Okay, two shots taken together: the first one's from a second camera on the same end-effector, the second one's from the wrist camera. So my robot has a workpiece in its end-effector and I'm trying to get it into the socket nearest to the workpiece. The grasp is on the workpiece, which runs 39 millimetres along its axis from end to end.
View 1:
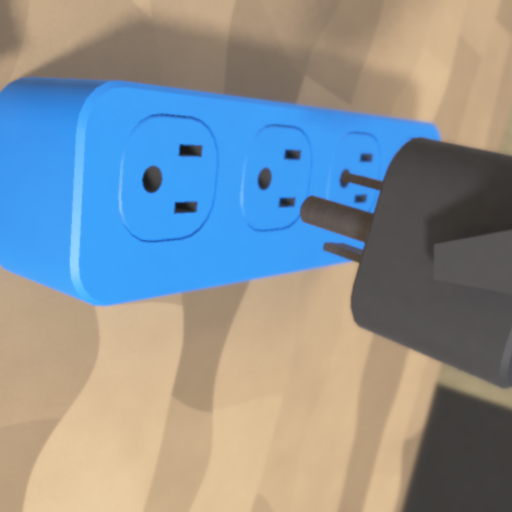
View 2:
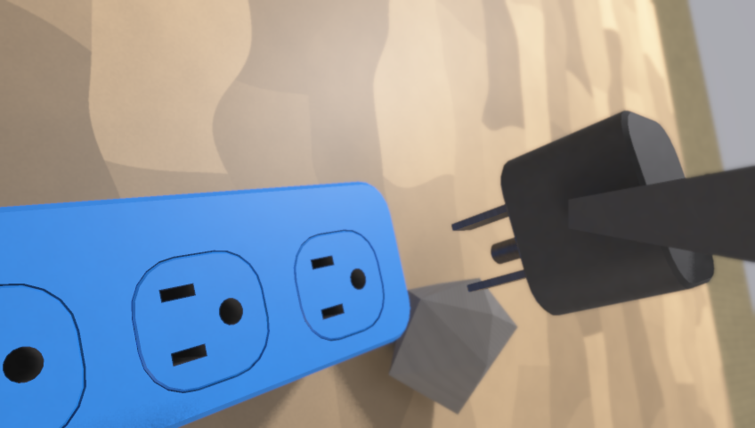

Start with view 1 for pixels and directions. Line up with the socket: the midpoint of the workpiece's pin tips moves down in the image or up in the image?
up

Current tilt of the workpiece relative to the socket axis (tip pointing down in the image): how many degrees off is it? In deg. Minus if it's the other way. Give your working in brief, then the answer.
Tip at (325, 210)
10 mm back along its center line: (375, 226)
If it were straight, that would be at (377, 219)
The difference has a component of 6.3 px down in the image
At about 6.12 px/mm, that's 6.3 / 6.12 = 1.0 mm
Its tail end leans asin(1.0 / 10) = 6° that way, so its tip points up in the image
Answer: -6

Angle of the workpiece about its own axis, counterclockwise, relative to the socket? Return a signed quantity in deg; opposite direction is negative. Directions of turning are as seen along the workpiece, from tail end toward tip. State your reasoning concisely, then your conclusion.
Across its tip, its midline runs from (315, 249) to (336, 170)
Matched to the socket, that would run from (317, 249) to (334, 170)
So it's rolled about 5° clockwise
Answer: -5

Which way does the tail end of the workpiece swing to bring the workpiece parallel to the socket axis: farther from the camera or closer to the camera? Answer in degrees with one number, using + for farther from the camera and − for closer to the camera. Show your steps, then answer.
Tip at (325, 210)
10 mm back along its center line: (375, 226)
If it were straight, that would be at (377, 219)
The difference has a component of 0.3 px closer to the camera
At about 2.87 px/mm, that's 0.3 / 2.87 = 0.1 mm
Its tail end leans asin(0.1 / 10) = 1° that way, so its tip points farther from the camera
Answer: 1

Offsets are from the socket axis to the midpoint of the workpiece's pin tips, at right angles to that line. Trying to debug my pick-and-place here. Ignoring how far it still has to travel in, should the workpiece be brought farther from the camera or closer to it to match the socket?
Farther

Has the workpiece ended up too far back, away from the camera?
No
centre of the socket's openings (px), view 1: (172, 179)
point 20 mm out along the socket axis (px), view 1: (242, 191)
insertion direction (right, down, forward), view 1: [-0.73, -0.21, 0.66]
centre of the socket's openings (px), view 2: (342, 283)
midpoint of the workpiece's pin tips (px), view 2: (480, 255)
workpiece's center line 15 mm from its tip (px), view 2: (543, 236)
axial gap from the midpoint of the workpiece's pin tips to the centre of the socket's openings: 41.6 mm
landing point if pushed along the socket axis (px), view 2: (351, 279)
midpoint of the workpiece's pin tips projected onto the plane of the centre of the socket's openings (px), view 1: (161, 180)

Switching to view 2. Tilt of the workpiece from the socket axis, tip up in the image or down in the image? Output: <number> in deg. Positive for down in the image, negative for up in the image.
6

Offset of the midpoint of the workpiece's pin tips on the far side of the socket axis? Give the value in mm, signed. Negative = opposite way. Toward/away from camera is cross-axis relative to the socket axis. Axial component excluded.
3.3

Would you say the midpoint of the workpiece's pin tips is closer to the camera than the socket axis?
no
